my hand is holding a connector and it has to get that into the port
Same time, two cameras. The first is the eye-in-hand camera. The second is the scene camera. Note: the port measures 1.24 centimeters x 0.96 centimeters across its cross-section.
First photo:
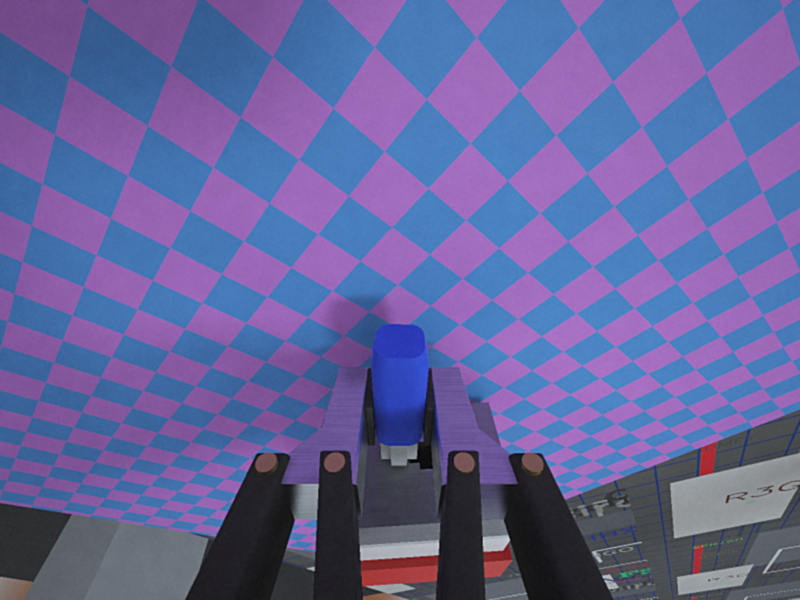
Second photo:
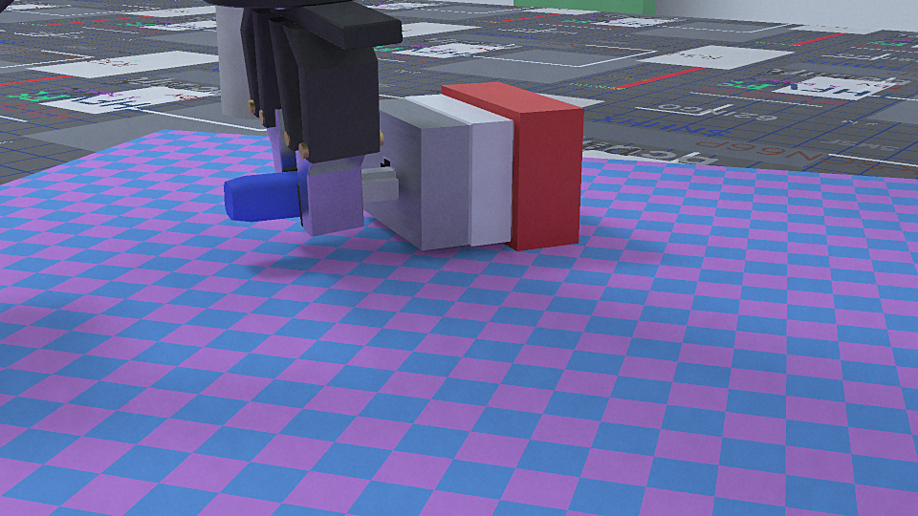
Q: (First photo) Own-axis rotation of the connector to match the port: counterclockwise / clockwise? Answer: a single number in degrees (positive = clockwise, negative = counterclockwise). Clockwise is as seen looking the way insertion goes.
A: -3

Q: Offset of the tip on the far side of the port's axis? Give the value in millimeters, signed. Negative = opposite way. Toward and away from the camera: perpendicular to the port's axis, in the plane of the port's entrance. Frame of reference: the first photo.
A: -1.0

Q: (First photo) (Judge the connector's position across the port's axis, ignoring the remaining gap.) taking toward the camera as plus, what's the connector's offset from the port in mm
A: +1.0 mm

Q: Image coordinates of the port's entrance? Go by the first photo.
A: (426, 451)

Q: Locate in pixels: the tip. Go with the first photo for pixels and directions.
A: (399, 449)

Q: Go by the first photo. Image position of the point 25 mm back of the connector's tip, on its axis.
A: (399, 408)

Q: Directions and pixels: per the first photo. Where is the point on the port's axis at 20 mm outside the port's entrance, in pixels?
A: (430, 420)

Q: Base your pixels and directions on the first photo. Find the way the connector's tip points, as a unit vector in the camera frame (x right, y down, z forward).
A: [0.00, 0.76, 0.65]

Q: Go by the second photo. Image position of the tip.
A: (392, 184)

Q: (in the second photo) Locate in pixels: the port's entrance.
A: (387, 176)

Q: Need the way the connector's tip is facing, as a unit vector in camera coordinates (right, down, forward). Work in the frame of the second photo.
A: [0.91, -0.12, 0.40]

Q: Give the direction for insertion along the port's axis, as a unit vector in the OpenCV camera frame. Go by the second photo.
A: [0.91, -0.12, 0.40]

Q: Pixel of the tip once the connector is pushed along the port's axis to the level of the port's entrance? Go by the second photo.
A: (397, 184)

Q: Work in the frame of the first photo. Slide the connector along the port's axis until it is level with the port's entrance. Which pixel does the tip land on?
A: (398, 451)
